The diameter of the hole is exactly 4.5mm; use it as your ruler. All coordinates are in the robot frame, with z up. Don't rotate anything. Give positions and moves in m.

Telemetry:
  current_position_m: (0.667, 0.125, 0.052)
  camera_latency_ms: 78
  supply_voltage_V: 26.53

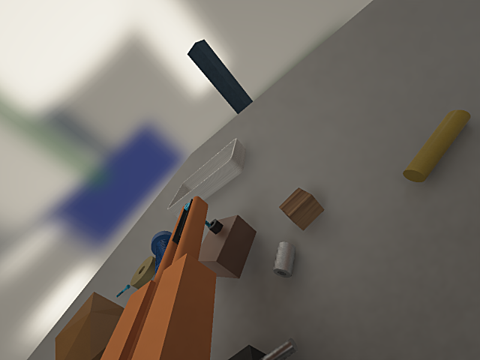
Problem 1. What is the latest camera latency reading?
78 ms
